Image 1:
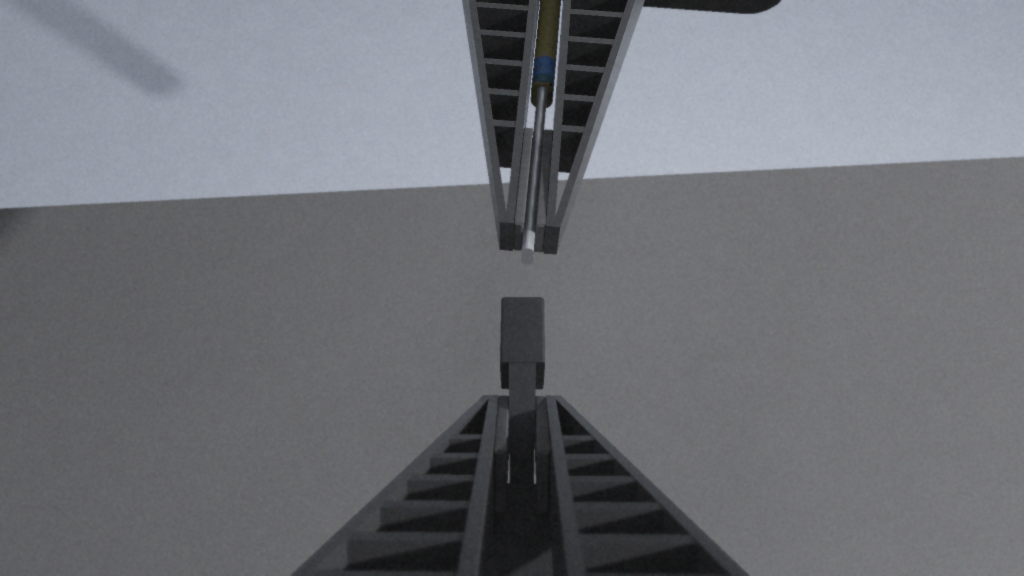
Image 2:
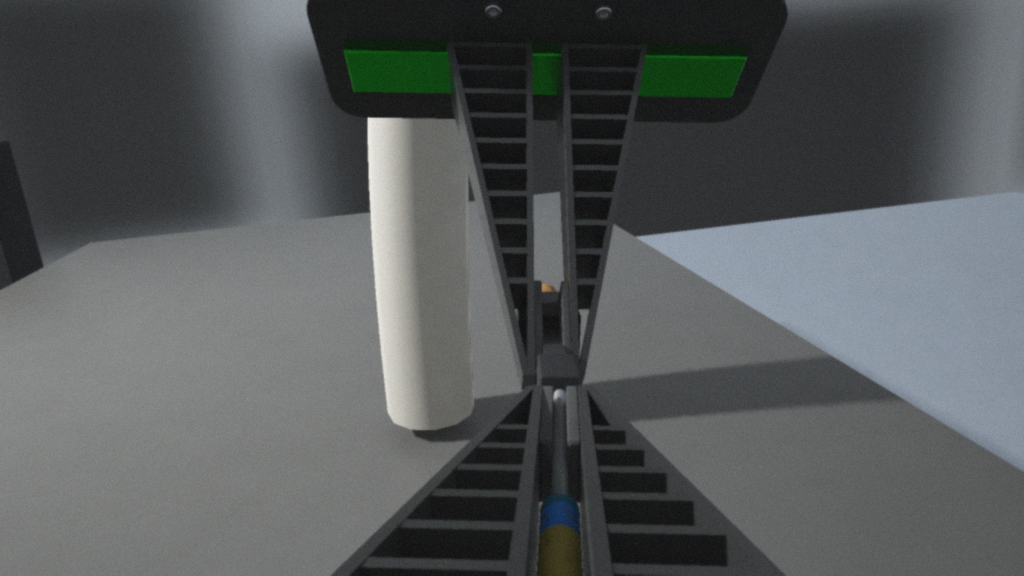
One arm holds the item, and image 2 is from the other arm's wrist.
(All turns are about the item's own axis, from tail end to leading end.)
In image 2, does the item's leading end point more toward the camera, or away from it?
toward
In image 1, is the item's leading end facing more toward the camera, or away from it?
away
